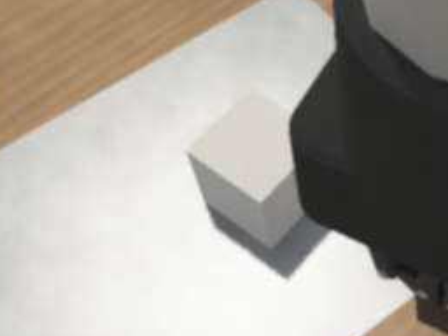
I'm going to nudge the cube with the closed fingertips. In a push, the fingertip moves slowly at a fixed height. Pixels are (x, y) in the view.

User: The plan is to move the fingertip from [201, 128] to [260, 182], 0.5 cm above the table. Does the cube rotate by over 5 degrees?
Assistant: No
